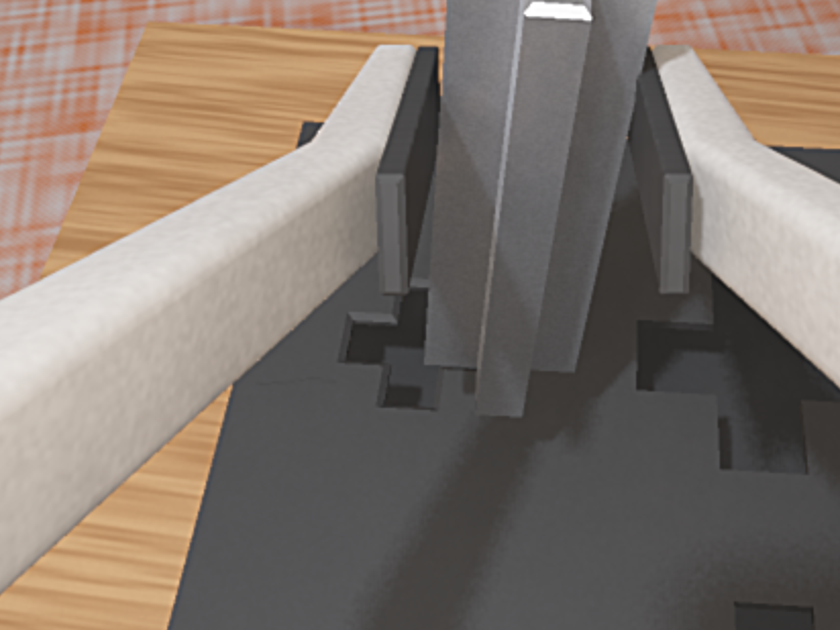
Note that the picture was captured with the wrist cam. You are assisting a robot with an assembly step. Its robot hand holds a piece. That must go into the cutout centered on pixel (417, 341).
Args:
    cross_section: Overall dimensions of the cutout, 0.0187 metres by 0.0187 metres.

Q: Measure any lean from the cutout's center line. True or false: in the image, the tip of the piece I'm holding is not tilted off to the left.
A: False
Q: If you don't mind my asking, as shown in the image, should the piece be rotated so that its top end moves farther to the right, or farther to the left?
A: Its top end should move 5° farther to the left.
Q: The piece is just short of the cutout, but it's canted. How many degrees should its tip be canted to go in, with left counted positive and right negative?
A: -5°
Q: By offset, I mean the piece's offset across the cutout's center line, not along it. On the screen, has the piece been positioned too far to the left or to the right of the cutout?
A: It has been positioned too far to the right.
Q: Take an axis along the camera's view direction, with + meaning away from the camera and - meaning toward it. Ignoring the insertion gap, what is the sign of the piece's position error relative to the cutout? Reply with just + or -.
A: -
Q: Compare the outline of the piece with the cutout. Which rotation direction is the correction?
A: Clockwise
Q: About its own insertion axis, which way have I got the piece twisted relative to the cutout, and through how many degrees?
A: Counterclockwise, through 4 degrees.
